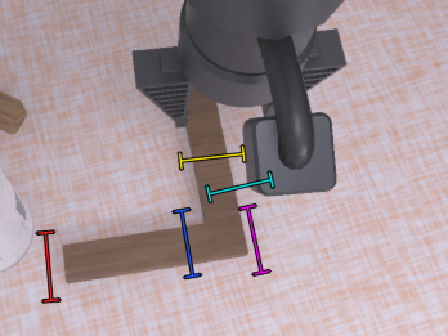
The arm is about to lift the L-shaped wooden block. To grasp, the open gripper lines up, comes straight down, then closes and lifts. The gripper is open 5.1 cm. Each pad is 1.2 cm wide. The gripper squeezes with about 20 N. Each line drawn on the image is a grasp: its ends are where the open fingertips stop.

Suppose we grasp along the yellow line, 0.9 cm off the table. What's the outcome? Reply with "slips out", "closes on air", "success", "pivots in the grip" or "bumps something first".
success
